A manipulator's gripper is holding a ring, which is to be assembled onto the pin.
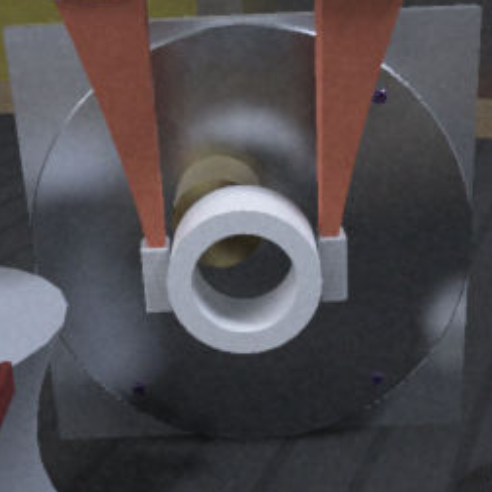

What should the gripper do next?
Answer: Shift the ring 7.5 mm left and 7.8 mm towards the camera. Then guide it straight on.
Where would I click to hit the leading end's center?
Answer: (244, 253)
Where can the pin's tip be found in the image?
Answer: (217, 223)
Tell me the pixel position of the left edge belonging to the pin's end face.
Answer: (171, 222)
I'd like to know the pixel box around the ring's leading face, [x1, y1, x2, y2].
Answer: [172, 185, 315, 318]
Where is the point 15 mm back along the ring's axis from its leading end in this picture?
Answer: (244, 274)
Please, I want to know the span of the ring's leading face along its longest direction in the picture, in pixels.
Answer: 143
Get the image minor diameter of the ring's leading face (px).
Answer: 133
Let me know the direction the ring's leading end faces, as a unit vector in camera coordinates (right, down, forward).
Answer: [-0.01, -0.40, 0.92]
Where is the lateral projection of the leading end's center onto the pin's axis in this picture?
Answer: (217, 226)
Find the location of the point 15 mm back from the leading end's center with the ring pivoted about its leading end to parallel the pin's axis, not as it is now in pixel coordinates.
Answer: (244, 274)
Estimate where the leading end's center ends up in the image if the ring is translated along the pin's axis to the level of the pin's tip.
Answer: (244, 251)
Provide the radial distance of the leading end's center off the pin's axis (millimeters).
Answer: 10.9
